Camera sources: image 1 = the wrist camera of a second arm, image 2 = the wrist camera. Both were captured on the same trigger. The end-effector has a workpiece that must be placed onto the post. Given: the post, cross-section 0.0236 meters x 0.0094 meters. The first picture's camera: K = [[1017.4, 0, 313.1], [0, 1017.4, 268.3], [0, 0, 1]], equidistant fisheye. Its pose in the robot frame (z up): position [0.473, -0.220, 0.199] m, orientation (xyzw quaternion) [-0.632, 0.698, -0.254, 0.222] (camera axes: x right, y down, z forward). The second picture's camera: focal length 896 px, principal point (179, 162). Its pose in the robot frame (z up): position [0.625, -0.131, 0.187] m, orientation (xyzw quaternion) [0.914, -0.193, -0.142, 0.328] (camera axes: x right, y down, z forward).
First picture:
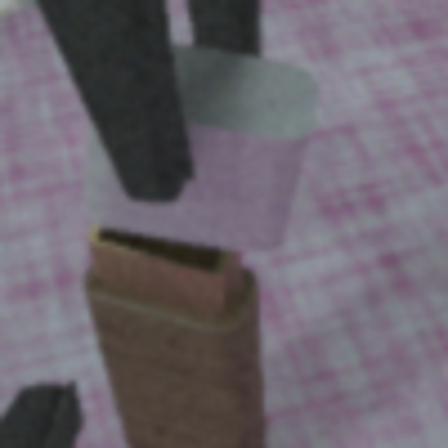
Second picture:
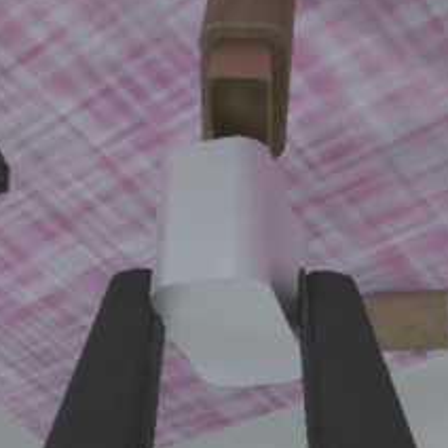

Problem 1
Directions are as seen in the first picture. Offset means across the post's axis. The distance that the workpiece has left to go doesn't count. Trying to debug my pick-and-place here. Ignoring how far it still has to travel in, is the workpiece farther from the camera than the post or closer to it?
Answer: Closer
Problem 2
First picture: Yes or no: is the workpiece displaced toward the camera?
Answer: Yes
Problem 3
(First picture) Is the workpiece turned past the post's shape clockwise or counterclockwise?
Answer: counterclockwise
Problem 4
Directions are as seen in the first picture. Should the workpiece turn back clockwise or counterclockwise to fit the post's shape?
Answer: clockwise
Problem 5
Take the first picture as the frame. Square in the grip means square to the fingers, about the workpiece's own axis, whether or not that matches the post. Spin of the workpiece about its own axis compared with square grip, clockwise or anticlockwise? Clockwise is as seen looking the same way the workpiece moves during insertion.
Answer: anticlockwise
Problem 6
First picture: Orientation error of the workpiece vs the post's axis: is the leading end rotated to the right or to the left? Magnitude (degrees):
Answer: 11° left
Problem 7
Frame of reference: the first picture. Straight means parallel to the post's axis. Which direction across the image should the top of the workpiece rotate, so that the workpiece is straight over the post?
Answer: Left
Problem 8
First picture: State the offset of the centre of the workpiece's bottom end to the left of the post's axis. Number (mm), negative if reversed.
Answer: -4
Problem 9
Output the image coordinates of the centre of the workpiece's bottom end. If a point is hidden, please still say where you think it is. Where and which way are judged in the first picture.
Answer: (186, 202)
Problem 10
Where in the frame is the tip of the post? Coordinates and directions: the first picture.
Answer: (162, 236)
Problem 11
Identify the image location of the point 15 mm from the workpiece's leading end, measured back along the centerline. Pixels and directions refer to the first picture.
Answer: (198, 128)
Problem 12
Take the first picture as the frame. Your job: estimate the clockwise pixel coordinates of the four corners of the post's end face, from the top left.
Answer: (108, 199), (242, 233), (220, 277), (83, 239)
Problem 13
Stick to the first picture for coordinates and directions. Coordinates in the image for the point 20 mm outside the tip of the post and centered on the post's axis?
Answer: (148, 144)
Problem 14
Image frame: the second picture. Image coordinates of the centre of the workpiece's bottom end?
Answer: (235, 202)
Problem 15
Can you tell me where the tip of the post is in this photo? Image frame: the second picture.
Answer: (238, 138)
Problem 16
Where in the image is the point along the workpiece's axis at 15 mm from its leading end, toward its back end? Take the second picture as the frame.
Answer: (233, 286)
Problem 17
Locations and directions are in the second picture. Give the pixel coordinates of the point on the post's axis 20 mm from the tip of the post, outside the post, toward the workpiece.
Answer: (226, 229)
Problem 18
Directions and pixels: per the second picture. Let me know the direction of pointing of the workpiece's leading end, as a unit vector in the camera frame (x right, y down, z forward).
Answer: [0.05, -0.78, 0.63]
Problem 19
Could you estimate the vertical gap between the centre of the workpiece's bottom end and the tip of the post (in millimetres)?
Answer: 9
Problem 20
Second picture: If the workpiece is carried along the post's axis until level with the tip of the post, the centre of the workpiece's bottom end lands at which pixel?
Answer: (240, 162)
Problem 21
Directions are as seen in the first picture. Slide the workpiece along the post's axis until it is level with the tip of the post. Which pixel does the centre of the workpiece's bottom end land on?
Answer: (191, 242)
